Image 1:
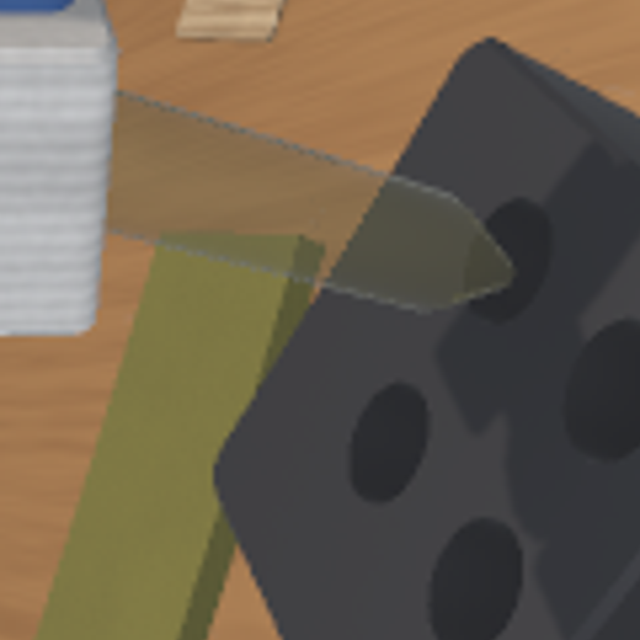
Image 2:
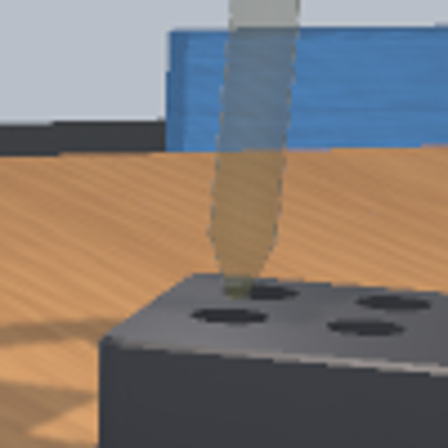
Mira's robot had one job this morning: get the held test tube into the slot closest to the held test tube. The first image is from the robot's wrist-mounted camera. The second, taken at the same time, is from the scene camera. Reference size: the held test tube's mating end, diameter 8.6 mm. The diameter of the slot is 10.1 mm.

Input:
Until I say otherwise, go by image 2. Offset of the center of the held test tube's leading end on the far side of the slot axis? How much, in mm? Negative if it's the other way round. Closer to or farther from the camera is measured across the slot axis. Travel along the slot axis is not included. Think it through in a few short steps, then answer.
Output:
Image 2: tip at [236, 299], slot at [229, 316]
Image 1: tip at [503, 273], slot at [507, 261]
Let g be the gap along the axis, d the offset away from image 2's camera, and s the offset to the right in image 2
s ≈ 0.8 mm
In image 2 it looks 2.1 mm out along the axis: 0.98 g + 0.19 d = 2.1
In image 1 it looks -0.1 mm out along the axis: 0.79 g - 0.61 d + 0.04 s = -0.1
Solving: g = 1.7 mm, d = 2.4 mm
Final answer: +2.4

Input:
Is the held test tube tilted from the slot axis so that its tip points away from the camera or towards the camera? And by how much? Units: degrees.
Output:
Towards, 9 deg

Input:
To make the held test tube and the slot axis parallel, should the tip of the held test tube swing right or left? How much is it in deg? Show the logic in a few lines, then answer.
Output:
Tip at [236, 299]
30 mm back along its center line: [260, 58]
If it were straight, that would be at [243, 58]
The difference has a component of 16.6 px right
At about 8.05 px/mm, that's 16.6 / 8.05 = 2.1 mm
Its rear end leans asin(2.1 / 30) = 4° that way, so its tip points left
Final answer: Right, 4 deg
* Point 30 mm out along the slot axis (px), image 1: [178, 122]
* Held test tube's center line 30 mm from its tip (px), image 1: [186, 181]
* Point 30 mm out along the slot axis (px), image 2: [236, 74]
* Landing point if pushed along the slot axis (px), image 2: [236, 313]
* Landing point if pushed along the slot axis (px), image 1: [519, 280]

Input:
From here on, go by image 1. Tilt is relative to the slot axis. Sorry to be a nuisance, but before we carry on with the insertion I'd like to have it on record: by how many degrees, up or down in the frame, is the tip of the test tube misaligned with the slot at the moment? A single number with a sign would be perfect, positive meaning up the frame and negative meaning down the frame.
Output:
+5°
